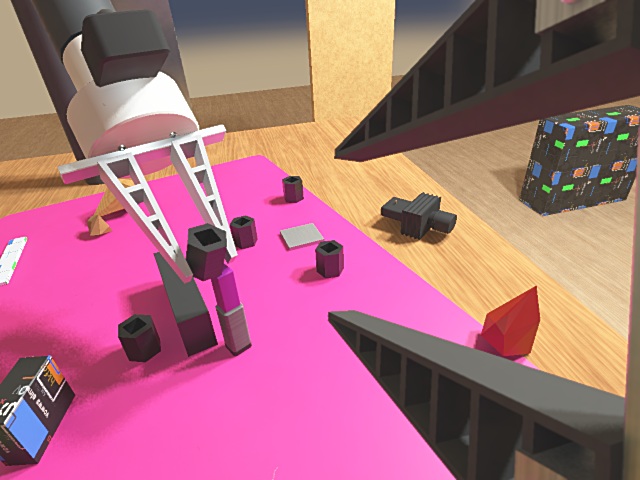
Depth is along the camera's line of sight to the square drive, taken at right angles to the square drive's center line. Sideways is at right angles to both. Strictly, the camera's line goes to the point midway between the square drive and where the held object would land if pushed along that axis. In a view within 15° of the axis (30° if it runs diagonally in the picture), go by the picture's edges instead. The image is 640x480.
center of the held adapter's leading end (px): (203, 266)
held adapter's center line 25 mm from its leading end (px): (207, 239)
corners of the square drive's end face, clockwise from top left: (209, 270), (223, 263), (231, 269), (217, 277)
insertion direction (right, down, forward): [0.05, 0.83, 0.55]
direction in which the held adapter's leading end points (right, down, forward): [-0.28, 0.73, 0.62]
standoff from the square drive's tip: 5 mm
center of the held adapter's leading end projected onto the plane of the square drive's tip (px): (205, 272)
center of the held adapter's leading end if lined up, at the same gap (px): (219, 263)
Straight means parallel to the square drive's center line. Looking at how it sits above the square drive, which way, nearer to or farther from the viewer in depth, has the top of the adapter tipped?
Toward the viewer
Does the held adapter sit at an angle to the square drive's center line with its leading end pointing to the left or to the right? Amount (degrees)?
left, 15 degrees
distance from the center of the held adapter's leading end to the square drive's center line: 10 mm
